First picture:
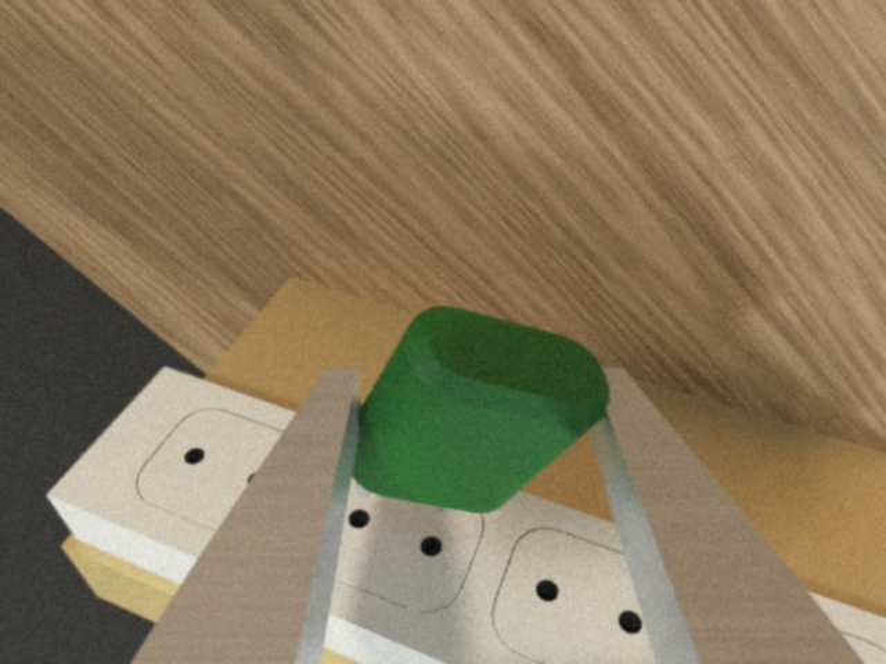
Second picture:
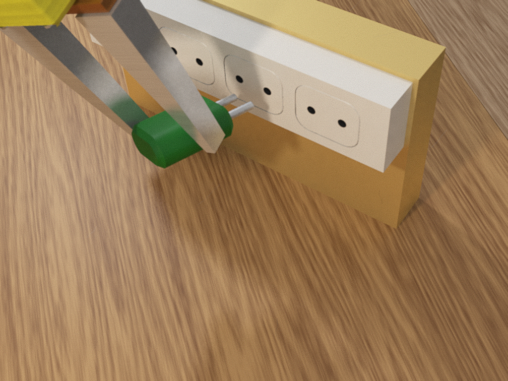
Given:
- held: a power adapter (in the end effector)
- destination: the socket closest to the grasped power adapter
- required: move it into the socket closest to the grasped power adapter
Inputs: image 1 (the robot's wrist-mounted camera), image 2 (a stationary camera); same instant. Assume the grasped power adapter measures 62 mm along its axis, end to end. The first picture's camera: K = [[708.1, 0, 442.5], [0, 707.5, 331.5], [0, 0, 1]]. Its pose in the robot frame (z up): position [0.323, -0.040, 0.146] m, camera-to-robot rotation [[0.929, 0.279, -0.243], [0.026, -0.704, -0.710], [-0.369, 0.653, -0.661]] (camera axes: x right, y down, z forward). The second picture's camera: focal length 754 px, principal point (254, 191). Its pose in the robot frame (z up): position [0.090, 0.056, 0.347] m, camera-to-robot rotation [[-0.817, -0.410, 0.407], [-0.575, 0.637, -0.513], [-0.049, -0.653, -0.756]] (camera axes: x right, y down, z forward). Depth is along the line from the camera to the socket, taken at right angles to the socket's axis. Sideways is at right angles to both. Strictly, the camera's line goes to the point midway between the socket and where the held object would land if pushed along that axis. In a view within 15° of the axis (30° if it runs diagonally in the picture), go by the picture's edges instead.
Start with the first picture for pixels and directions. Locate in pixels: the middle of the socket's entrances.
(394, 532)
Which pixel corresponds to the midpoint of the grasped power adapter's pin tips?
(401, 496)
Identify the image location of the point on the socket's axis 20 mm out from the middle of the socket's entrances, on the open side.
(392, 486)
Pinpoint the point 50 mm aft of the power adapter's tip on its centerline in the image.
(489, 392)
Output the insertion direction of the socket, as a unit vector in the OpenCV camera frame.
[-0.03, 0.70, 0.71]
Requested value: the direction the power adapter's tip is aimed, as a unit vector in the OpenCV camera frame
[-0.36, 0.55, 0.75]
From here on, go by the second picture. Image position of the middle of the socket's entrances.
(253, 85)
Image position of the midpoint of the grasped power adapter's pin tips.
(243, 100)
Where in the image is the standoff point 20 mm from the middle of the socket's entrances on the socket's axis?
(231, 106)
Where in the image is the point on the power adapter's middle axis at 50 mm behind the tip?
(164, 138)
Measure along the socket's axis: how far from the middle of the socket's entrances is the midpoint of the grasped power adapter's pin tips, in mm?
9.3 mm
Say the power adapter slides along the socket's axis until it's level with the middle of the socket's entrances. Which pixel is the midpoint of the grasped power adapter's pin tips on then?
(253, 91)
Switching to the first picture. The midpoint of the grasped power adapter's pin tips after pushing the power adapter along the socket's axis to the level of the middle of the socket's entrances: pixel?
(402, 517)
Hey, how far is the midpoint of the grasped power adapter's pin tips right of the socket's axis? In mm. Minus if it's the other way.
2.0
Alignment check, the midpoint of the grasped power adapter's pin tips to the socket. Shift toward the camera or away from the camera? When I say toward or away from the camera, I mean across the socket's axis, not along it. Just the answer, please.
Toward
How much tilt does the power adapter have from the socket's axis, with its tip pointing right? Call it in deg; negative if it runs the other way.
-19
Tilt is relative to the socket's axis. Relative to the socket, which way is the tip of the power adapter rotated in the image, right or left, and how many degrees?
Left, 19 degrees
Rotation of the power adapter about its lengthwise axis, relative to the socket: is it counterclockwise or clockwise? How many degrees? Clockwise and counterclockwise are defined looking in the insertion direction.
Counterclockwise, 22°
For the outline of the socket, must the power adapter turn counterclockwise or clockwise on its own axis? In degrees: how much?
Clockwise, 22°
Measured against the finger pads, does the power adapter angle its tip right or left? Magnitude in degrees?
Left, 21°
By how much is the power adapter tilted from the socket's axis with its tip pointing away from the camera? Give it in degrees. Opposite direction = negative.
10
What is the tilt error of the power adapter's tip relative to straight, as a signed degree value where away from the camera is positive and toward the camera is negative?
+10°
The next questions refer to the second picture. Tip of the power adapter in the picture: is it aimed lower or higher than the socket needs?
lower
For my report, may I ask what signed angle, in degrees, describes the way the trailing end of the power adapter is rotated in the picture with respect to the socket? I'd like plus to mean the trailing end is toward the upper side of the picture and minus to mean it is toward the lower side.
+17°
